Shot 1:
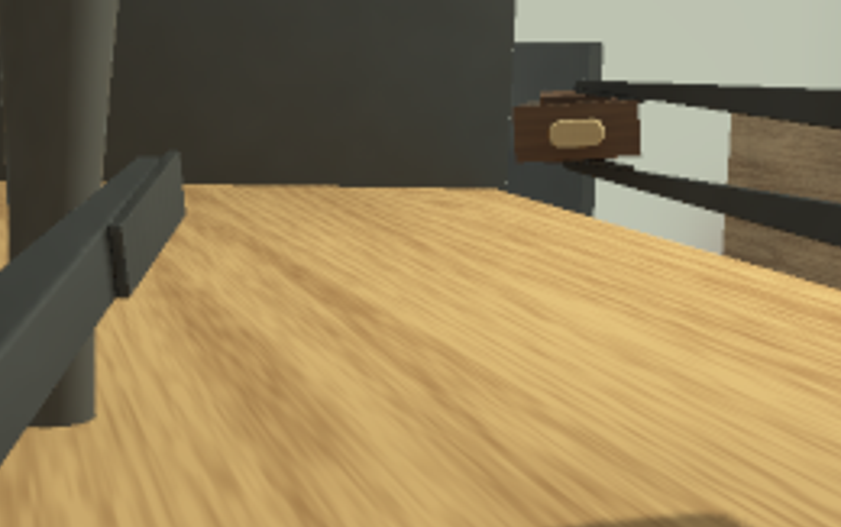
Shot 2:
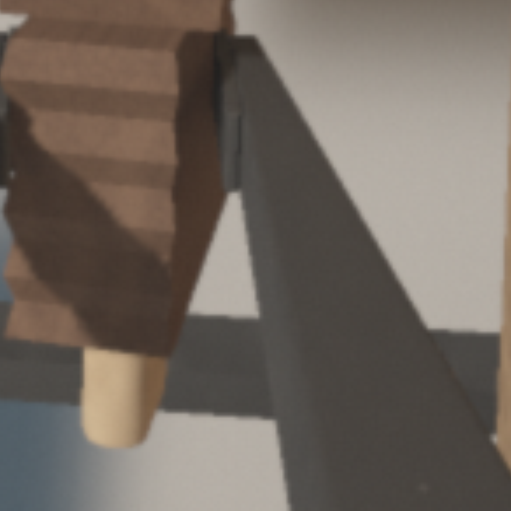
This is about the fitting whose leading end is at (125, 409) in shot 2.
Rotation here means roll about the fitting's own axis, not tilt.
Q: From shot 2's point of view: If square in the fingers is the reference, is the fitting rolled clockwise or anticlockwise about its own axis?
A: Clockwise

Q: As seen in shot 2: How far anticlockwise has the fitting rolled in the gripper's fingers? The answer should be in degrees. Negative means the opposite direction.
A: -12.2

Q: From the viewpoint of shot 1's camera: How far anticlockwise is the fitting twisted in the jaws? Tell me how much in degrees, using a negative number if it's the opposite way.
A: 12.2

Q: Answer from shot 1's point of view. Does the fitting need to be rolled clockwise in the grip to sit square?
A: Yes
